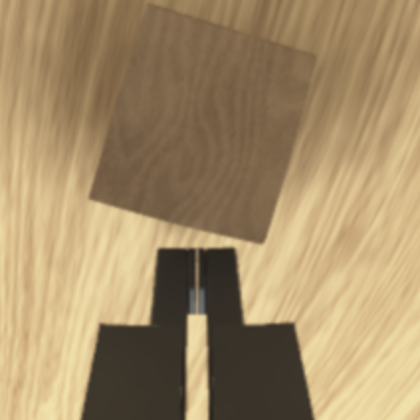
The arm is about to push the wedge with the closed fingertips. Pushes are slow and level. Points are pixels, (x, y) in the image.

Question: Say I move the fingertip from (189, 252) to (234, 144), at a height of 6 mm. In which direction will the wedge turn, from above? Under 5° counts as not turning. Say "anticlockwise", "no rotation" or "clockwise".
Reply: anticlockwise

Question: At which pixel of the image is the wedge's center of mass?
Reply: (198, 140)

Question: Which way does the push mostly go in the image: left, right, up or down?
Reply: up
